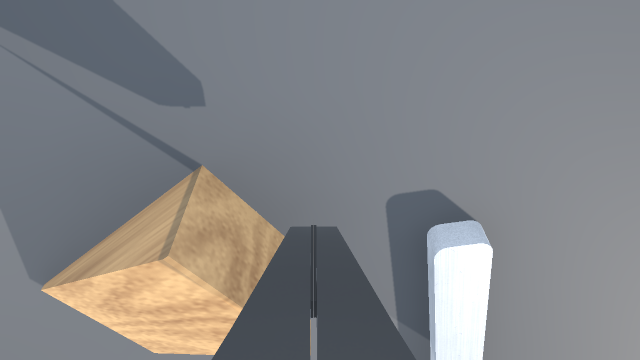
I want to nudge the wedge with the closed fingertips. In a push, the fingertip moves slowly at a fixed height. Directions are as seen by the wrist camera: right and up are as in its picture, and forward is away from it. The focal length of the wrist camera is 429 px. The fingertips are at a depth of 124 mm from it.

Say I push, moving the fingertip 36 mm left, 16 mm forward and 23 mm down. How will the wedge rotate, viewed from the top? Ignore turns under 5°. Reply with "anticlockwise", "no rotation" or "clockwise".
no rotation

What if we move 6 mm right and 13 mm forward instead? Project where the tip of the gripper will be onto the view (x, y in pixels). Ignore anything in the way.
(331, 228)

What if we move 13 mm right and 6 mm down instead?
(358, 253)

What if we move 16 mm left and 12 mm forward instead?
(264, 228)

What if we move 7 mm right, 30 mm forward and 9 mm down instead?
(333, 247)

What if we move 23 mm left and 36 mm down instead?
(233, 356)

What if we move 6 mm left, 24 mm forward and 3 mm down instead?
(298, 233)
